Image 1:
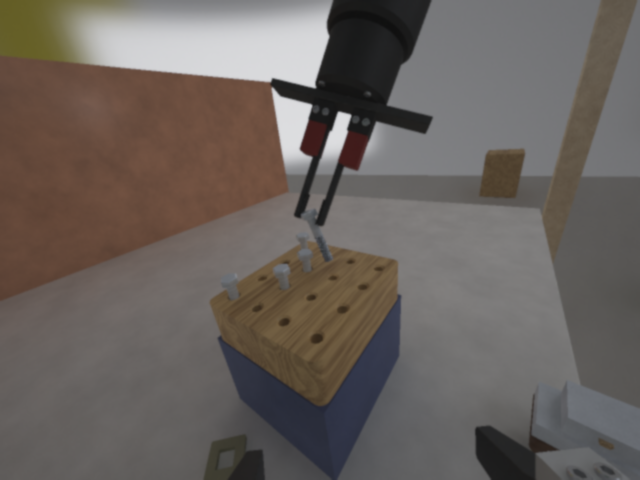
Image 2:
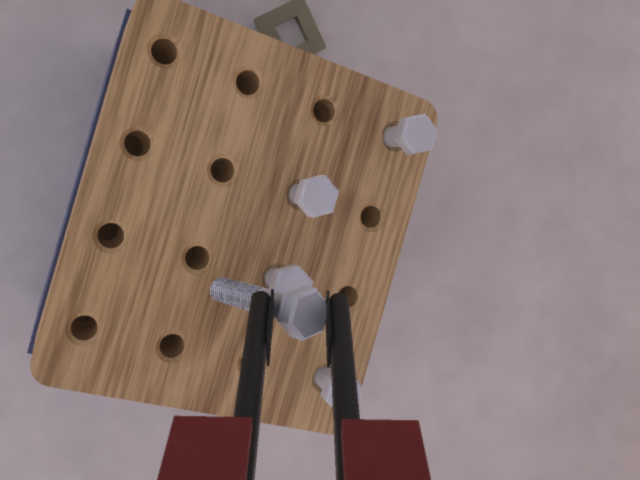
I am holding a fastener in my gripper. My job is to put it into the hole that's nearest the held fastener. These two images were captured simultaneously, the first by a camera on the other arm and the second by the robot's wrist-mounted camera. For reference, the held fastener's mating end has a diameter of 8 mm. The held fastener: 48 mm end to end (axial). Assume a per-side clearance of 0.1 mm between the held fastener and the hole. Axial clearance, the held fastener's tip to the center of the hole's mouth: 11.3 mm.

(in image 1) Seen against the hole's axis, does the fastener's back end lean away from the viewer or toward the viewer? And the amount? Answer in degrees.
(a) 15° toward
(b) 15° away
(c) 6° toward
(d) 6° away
d
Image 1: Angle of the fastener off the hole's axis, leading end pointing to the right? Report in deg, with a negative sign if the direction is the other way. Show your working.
Leading end at (329, 260)
30 mm back along its center line: (315, 230)
If it were straight, that would be at (325, 228)
The difference has a component of 10.1 px to the left
At about 1.18 px/mm, that's 10.1 / 1.18 = 8.6 mm
Its back end leans asin(8.6 / 30) = 17° that way, so its leading end points to the right
Final answer: 17
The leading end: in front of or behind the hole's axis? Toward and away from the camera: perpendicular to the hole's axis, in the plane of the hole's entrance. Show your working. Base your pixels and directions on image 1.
Image 1: leading end at (329, 260), hole at (332, 276)
Image 2: leading end at (220, 289), hole at (198, 258)
Let g be the gap along the axis, d the offset away from image 1's camera, and s the offset to the right in image 1
s ≈ -1.5 mm
In image 1 it looks 14.9 mm out along the axis: 0.84 g + 0.54 d = 14.9
In image 2 it looks 11.3 mm out along the axis: 0.22 g + 0.81 d - 0.54 s = 11.3
Solving: g = 11.4 mm, d = 9.9 mm
Final answer: Behind
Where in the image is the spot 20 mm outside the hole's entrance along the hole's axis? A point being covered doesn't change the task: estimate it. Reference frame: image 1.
(330, 256)
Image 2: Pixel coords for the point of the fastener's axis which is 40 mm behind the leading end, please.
(293, 310)
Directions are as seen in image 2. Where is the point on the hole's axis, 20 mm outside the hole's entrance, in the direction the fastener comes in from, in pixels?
(210, 266)
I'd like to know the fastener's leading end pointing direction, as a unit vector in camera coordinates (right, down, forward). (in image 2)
[-0.62, -0.08, 0.78]
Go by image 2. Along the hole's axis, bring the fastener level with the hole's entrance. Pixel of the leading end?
(212, 283)
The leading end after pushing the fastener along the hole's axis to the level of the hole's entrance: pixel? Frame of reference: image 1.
(330, 271)
